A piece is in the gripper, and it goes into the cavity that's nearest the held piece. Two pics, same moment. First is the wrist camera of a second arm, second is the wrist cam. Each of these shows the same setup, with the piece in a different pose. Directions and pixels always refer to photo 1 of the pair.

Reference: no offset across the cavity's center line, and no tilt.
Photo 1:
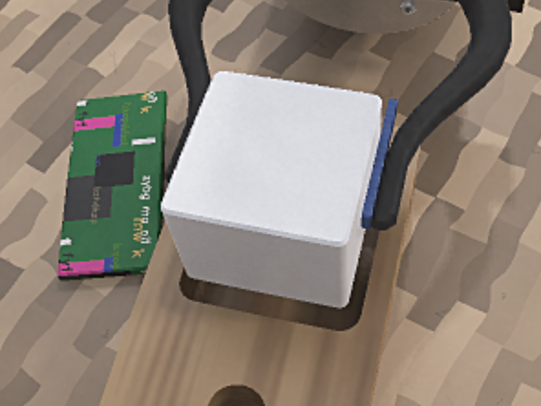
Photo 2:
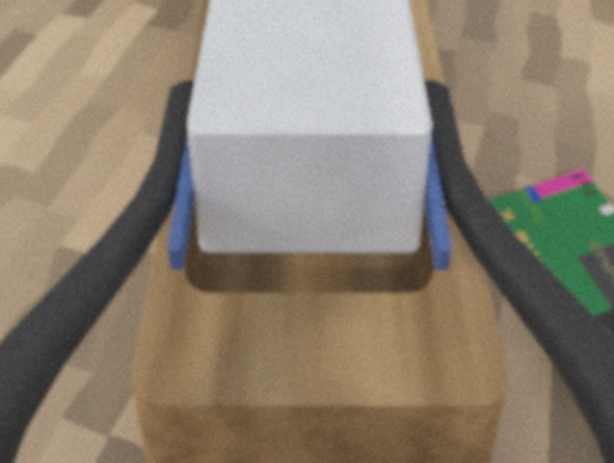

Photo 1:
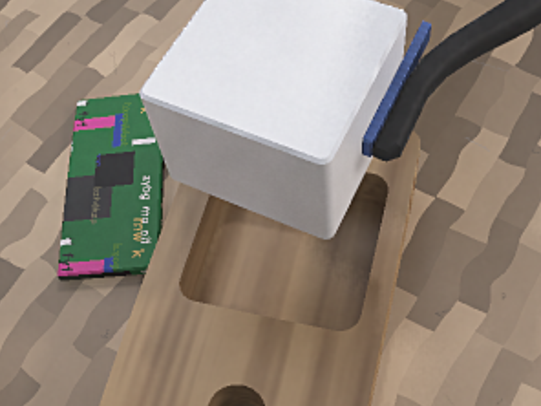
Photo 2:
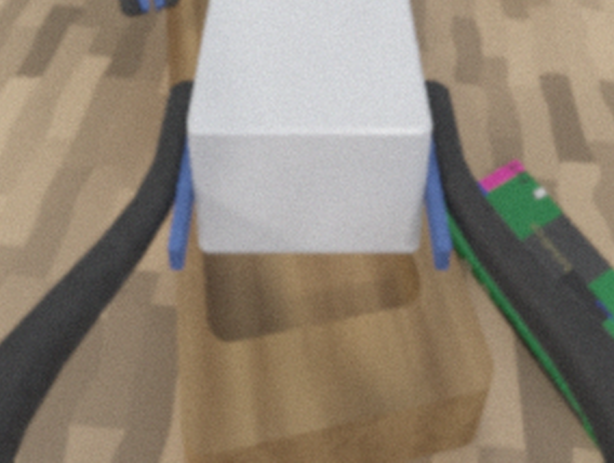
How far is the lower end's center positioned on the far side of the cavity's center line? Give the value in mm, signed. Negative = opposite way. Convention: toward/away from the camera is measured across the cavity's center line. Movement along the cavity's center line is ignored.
6.9
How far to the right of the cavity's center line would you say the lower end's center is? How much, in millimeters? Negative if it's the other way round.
2.8
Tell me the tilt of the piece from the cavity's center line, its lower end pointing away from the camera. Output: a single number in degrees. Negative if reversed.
3
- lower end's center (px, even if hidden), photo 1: (286, 138)

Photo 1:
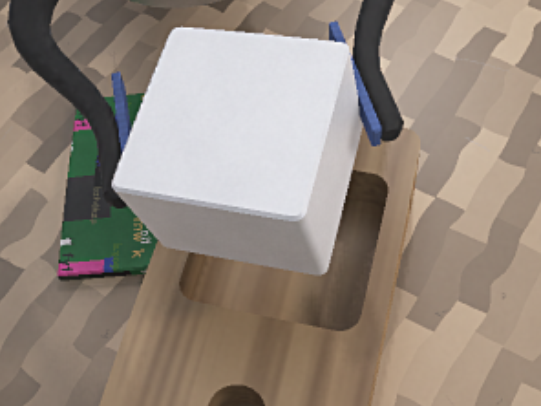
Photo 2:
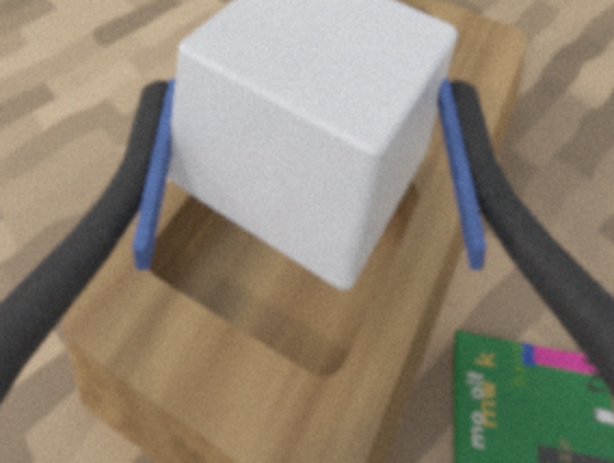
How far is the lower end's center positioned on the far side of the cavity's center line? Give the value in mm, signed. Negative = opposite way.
2.0
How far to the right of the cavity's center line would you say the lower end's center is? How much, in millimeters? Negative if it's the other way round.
-3.7
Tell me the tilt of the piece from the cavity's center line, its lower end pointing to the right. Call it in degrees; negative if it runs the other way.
8
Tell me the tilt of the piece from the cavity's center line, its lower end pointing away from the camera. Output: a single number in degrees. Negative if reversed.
6
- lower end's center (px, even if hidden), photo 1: (262, 182)
